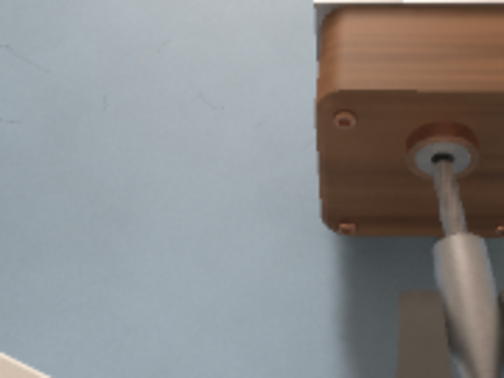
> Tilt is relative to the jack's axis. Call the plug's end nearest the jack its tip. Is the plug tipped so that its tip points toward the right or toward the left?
Its tip points toward the left.
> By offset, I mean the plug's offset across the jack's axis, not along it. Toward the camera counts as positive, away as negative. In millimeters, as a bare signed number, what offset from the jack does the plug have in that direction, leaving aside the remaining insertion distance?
-1
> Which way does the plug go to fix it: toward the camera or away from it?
Toward the camera, 1 mm.
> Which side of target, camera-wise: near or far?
Far.
